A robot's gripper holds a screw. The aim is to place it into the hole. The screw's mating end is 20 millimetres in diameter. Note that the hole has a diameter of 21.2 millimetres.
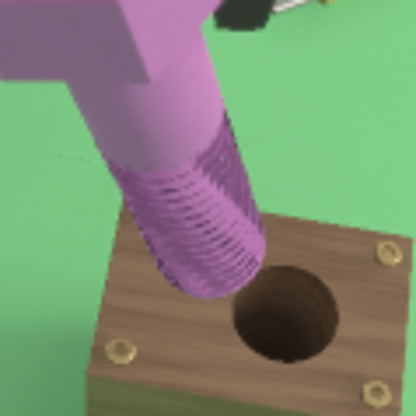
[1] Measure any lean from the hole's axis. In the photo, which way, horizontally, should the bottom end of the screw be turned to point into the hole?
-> Left
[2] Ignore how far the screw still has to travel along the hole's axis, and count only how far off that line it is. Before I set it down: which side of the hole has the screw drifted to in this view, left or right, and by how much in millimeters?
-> Left, 16.4 millimeters
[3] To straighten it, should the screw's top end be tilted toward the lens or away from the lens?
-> Away from the lens, 8 degrees.
